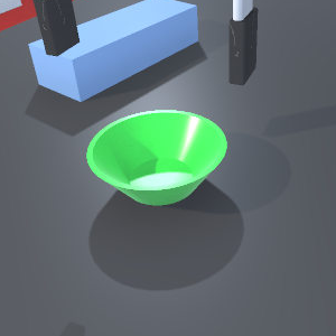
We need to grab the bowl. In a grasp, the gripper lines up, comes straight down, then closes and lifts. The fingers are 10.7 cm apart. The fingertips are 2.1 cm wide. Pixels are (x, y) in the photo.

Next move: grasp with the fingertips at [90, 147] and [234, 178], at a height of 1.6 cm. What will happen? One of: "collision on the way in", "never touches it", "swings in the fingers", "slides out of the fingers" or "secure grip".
secure grip
